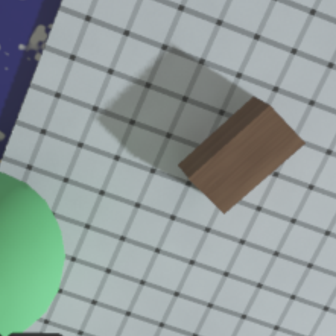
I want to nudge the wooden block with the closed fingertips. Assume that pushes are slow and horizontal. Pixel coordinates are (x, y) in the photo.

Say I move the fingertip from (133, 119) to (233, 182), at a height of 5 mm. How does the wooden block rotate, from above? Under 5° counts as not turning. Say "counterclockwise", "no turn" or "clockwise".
counterclockwise
